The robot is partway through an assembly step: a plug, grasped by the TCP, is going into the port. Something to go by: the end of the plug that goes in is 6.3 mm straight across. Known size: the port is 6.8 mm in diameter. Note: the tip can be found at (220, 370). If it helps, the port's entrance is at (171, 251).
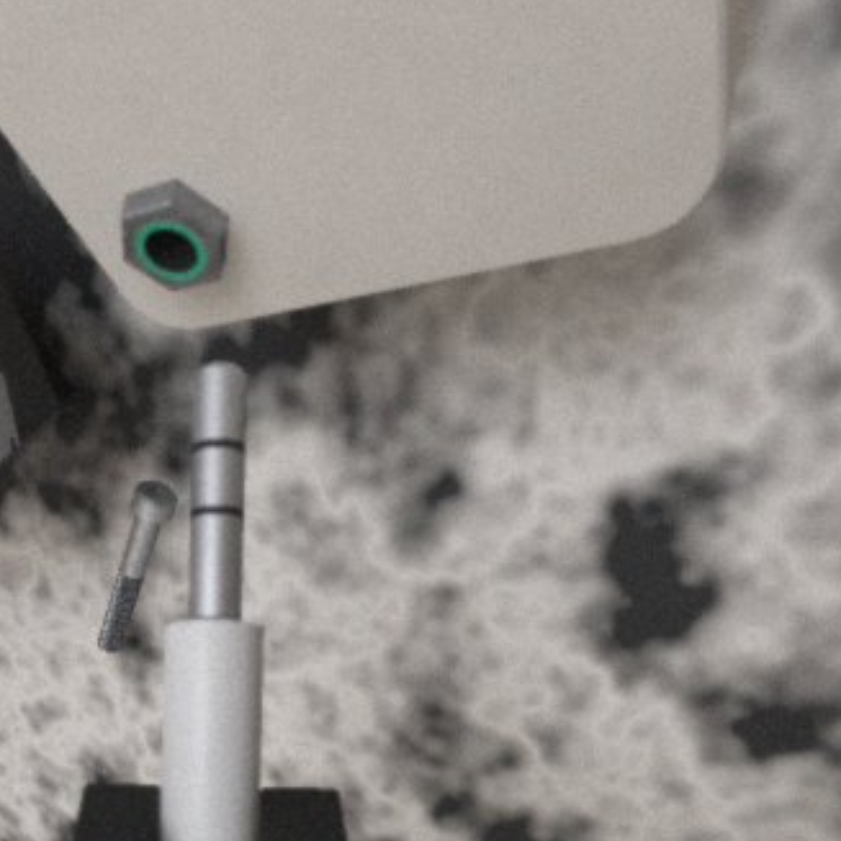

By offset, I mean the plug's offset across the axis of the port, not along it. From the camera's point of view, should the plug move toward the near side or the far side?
Toward the far side.
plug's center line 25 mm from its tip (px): (215, 585)

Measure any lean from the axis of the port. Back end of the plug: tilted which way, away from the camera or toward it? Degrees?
Away from the camera, 10.2°

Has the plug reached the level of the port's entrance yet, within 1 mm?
no

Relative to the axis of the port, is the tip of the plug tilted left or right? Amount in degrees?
left, 13.4°
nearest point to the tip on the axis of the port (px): (143, 354)
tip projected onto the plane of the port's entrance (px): (246, 266)
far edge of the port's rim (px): (167, 271)
